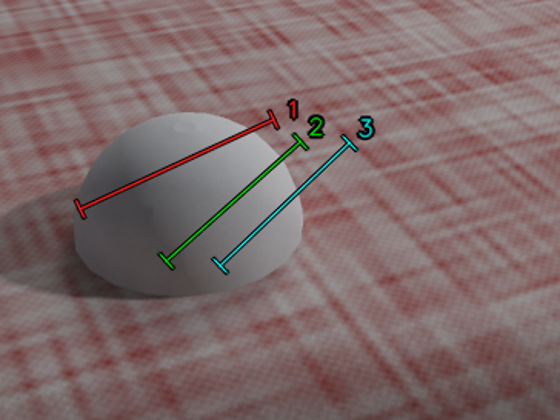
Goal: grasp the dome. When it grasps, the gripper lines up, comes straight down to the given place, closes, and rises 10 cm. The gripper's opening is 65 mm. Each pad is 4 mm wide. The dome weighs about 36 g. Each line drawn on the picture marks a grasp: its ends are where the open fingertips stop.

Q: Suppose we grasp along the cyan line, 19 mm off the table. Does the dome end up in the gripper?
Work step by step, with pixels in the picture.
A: Open fingertips: (220, 265) and (349, 142)
Way in: clear.
Between the pads: nothing. They close 6 mm to the side of it.
Answer: No
